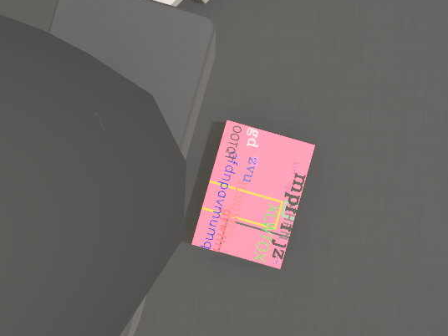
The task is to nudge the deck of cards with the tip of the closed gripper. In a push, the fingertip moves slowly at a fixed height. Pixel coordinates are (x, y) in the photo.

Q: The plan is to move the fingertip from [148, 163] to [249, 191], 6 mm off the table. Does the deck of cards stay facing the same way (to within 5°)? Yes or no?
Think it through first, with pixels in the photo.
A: In the photo, it goes mostly right.
The center of mass is at [252, 193].
The push's line passes through the center of mass.
Pushing right, through the center of mass, slides it with almost no turn.
Answer: Yes
